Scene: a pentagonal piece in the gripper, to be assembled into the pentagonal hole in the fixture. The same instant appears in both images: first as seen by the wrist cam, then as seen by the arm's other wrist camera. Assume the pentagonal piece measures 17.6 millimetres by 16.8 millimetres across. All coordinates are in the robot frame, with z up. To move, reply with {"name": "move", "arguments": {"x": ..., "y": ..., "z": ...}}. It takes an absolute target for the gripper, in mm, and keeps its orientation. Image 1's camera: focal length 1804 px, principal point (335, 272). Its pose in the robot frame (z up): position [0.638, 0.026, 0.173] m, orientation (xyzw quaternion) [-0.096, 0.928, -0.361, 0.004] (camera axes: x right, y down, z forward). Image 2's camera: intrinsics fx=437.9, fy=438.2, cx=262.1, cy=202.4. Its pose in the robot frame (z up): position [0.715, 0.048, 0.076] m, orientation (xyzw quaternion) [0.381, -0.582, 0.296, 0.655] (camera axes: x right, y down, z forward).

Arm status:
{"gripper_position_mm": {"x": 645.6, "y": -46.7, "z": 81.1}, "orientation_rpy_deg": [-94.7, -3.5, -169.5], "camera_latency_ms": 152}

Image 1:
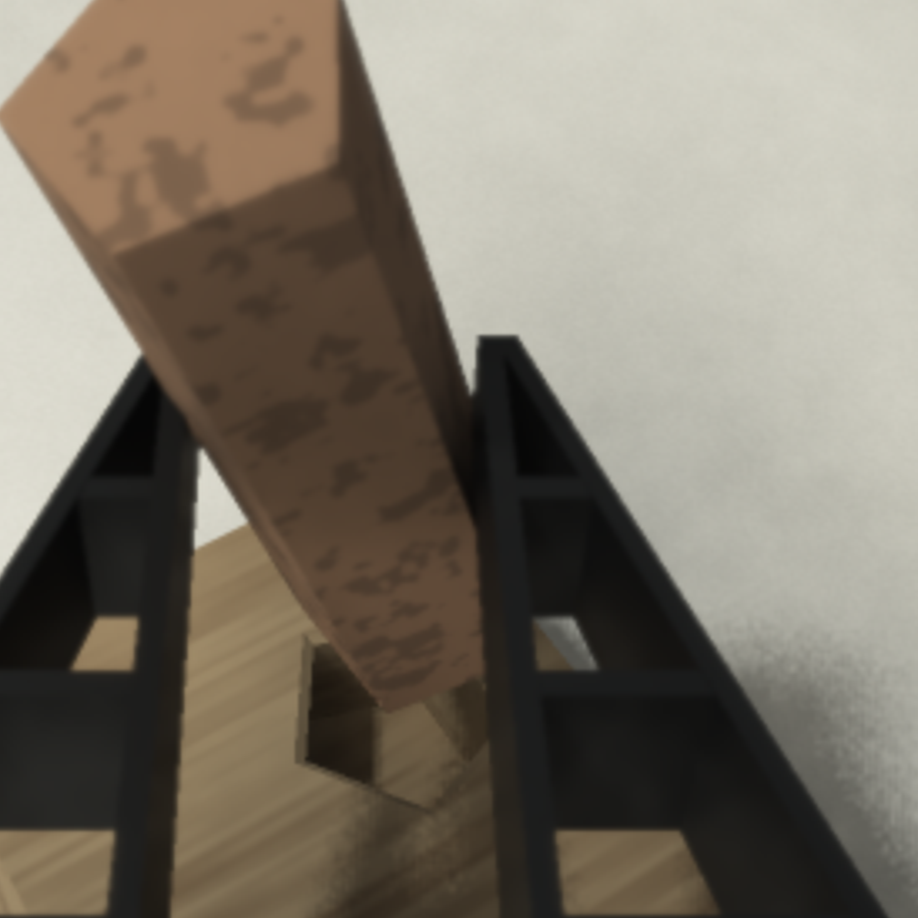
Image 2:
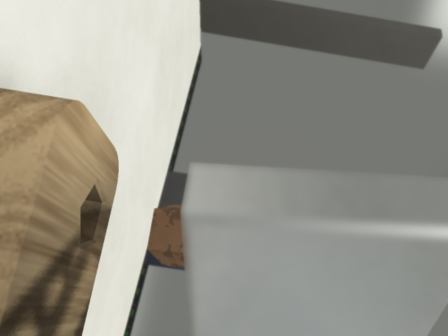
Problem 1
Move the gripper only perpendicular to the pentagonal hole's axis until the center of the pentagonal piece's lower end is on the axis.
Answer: {"name": "move", "arguments": {"x": 645.8, "y": -49.3, "z": 81.1}}
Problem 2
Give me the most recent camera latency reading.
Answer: 152 ms
